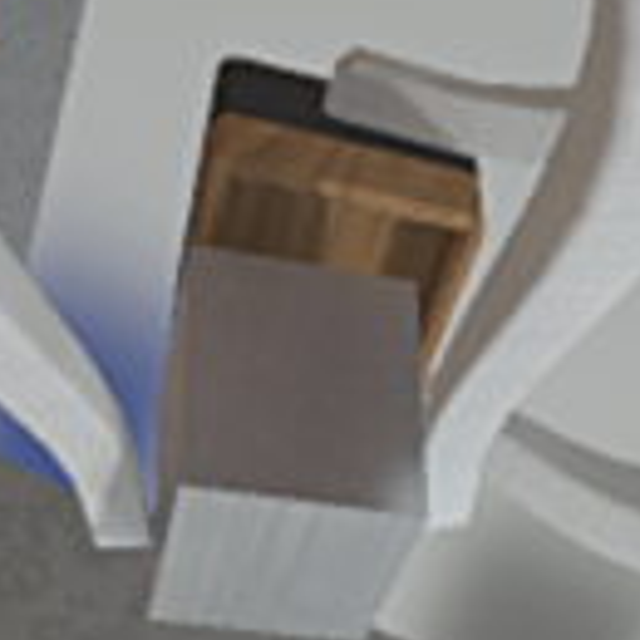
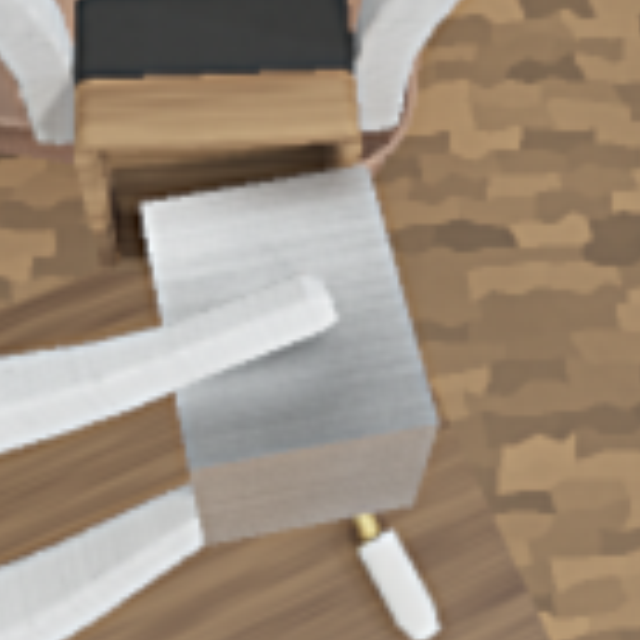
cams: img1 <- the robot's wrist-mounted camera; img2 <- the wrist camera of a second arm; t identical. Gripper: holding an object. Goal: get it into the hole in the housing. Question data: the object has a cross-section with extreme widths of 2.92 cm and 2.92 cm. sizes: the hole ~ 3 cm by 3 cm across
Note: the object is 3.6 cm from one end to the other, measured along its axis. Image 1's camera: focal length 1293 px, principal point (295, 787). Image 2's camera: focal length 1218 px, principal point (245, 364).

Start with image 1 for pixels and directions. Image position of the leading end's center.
(280, 344)
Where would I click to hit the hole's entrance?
(316, 307)
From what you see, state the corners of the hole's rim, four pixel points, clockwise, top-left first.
(228, 179), (461, 235), (390, 414), (187, 372)
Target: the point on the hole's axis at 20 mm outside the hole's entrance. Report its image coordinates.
(314, 409)
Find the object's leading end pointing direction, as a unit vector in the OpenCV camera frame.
[-0.01, -0.92, 0.40]
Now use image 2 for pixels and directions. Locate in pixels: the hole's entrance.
(220, 211)
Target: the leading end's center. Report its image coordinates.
(256, 243)
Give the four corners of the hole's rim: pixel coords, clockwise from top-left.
(97, 156), (338, 146), (324, 256), (120, 265)
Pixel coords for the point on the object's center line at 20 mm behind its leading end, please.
(285, 374)
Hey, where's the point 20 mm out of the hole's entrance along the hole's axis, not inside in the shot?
(226, 348)
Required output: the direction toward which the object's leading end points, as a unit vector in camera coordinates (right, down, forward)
[-0.19, -0.89, 0.42]
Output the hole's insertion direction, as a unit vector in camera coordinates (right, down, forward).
[-0.05, -0.93, 0.37]
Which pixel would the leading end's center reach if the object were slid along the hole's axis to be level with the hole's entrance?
(255, 223)
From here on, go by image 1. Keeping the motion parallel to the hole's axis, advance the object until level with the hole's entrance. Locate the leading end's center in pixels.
(280, 329)
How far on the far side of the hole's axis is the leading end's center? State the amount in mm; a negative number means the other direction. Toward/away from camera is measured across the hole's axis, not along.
3.8
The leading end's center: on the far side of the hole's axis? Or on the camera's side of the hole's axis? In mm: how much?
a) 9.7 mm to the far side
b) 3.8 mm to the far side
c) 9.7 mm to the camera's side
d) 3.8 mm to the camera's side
b
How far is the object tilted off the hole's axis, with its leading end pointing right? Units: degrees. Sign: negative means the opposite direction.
-2
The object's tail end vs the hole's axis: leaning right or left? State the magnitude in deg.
2 deg right
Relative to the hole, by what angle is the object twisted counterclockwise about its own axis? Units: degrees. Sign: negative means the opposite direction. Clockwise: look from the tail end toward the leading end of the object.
1
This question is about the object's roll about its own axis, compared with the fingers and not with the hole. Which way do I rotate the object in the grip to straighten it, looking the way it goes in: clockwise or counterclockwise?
counterclockwise
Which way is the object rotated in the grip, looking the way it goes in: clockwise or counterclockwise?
clockwise
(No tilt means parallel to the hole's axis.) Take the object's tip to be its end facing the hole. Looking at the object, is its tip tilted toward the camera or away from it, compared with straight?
toward
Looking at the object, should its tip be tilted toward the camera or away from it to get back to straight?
away
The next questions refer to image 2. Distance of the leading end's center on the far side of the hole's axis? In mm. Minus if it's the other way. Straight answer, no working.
4.0
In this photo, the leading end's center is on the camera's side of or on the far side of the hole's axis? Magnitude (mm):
4.0 mm to the far side
